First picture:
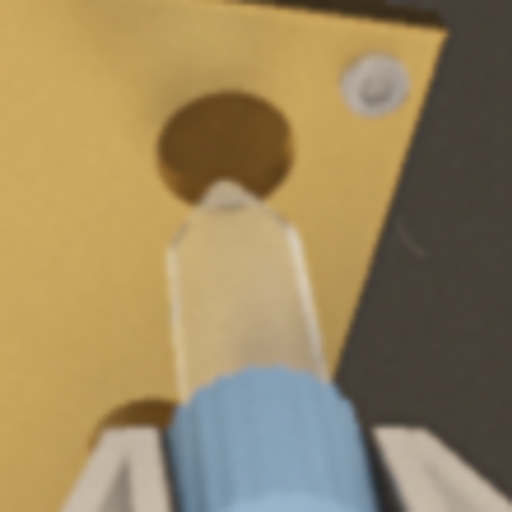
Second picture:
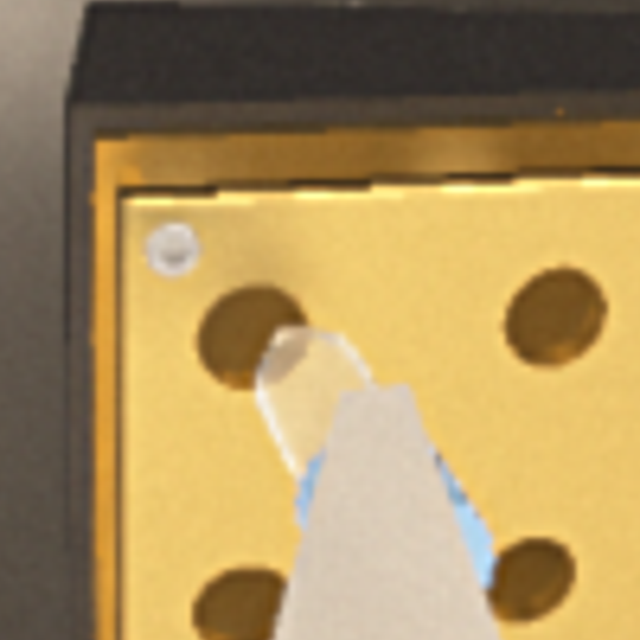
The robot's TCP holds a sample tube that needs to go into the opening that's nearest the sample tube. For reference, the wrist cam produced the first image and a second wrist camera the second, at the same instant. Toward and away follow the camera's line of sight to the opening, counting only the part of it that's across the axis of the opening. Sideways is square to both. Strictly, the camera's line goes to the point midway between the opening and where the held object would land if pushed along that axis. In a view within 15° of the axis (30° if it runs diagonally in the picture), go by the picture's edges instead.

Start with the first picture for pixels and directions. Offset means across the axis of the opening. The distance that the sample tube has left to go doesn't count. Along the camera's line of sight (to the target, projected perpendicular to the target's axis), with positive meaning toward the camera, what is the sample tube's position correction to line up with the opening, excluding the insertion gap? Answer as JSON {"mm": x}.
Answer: {"mm": 3}
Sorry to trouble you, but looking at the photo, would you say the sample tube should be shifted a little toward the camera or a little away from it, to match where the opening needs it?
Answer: toward
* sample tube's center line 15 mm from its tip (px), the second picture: (318, 398)
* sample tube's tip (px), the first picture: (224, 195)
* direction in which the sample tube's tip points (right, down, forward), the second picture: [-0.24, -0.28, 0.93]
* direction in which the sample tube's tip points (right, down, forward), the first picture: [0.00, -0.60, 0.80]
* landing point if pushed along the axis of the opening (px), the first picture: (222, 184)
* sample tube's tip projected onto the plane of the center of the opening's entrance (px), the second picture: (282, 333)
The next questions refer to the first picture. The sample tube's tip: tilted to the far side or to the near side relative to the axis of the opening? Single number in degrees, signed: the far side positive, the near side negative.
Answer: 0
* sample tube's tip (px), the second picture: (286, 340)
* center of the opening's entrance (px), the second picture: (253, 338)
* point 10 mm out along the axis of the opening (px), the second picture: (272, 375)
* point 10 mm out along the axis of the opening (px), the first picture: (235, 210)
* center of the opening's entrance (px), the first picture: (225, 153)
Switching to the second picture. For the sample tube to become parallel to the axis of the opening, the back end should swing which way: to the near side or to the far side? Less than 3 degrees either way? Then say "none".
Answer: none
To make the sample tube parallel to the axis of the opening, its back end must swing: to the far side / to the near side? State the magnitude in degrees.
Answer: 0 degrees
